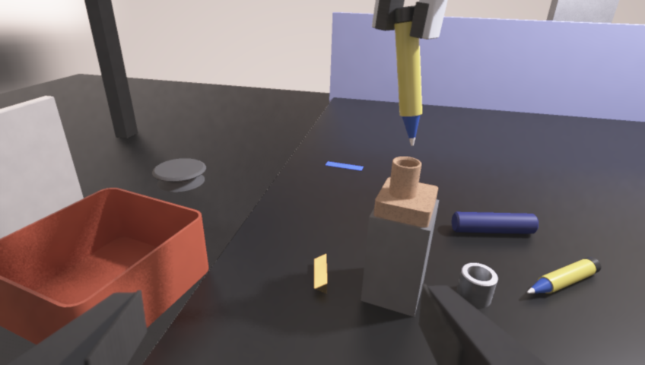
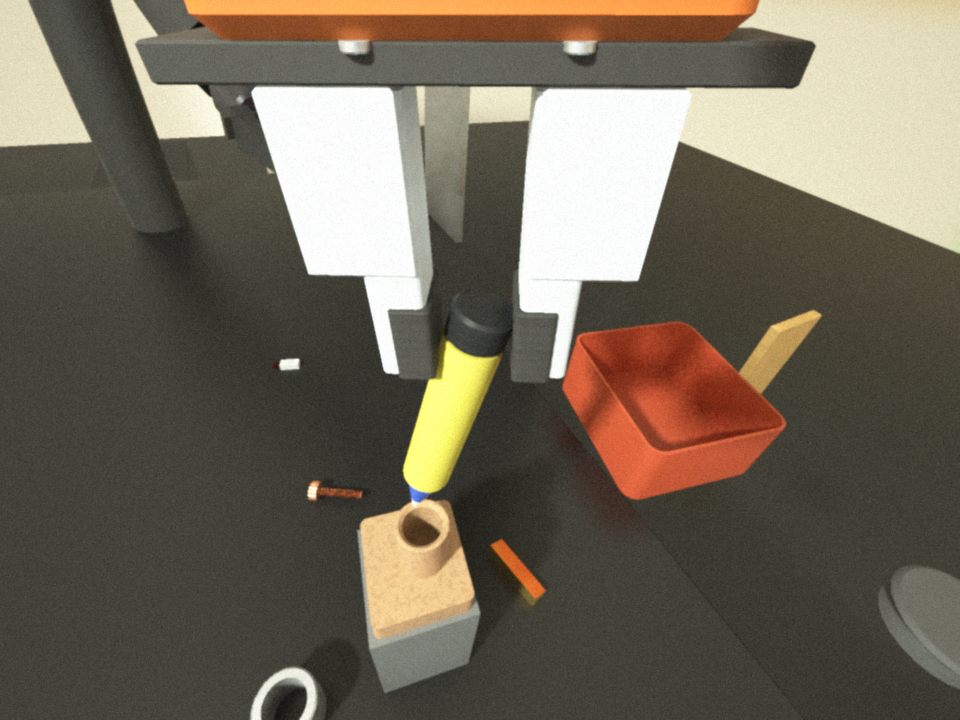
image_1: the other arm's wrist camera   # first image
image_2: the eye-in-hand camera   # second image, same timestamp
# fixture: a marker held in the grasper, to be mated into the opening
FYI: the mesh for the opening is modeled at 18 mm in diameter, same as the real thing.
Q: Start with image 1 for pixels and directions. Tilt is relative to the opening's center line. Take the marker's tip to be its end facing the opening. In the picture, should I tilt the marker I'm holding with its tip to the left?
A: Yes
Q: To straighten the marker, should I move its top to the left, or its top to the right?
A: Top to the right
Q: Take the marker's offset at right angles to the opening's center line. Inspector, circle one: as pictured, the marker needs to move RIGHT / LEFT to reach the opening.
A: Left
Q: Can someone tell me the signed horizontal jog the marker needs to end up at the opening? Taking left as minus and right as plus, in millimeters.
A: -2 mm
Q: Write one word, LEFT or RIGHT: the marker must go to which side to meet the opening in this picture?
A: LEFT
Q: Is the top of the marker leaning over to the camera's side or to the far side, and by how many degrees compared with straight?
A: To the far side, 5 degrees.
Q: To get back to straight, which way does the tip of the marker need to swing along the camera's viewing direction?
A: Away from the camera
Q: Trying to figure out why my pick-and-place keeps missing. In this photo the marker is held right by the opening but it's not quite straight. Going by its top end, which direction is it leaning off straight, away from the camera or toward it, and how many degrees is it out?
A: Away from the camera, 5°
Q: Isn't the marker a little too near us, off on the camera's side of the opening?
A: Yes
